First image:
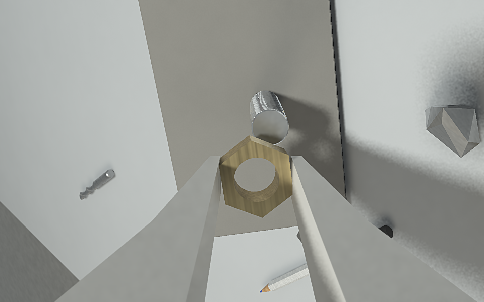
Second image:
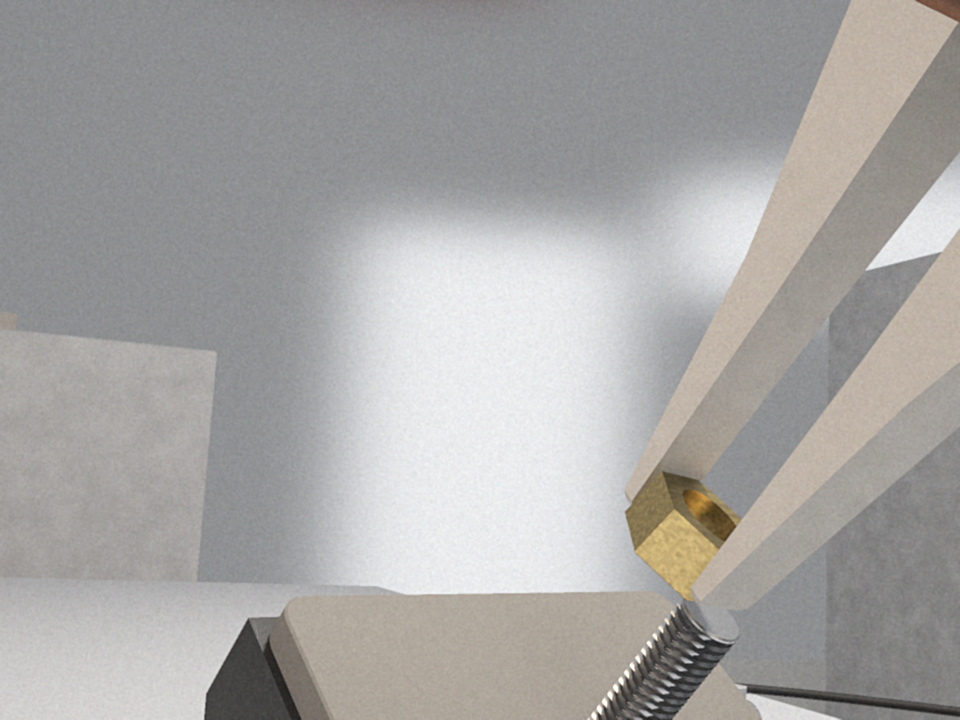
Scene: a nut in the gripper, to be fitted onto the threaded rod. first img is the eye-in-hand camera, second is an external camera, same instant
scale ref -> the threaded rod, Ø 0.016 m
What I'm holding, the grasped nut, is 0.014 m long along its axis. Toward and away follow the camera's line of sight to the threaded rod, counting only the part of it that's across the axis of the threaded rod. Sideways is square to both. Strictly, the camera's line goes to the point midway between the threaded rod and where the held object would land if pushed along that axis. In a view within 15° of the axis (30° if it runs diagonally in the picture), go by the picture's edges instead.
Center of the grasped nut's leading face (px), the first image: x=254, y=171
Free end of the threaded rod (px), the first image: x=270, y=127
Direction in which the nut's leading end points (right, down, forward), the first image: [-0.05, -0.18, 0.98]
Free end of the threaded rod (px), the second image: x=712, y=615
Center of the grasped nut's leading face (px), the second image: x=673, y=558
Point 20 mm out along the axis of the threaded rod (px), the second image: x=761, y=553
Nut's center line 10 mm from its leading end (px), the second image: x=702, y=528
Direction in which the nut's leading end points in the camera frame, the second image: [-0.58, 0.74, 0.35]
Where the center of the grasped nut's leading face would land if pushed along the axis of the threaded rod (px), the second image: x=650, y=588
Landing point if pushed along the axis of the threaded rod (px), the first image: x=253, y=163

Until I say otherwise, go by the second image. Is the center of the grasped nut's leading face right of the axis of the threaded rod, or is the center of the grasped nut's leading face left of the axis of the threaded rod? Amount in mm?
14.4 mm left

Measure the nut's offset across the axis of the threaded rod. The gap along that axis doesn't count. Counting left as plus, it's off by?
14.4 mm

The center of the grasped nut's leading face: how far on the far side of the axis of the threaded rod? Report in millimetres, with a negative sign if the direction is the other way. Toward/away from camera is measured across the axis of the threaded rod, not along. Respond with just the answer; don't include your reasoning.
-8.5

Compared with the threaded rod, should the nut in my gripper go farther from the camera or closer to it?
It should go farther from the camera.

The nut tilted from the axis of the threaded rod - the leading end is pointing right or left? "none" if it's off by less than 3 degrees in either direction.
Left

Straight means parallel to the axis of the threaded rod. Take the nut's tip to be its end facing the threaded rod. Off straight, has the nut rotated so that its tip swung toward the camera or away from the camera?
Toward the camera

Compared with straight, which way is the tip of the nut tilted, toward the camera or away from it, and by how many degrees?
Toward the camera, 4.0°

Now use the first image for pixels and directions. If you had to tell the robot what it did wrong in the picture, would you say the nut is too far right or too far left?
I'd say it's too far left.

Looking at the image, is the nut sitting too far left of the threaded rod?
Yes
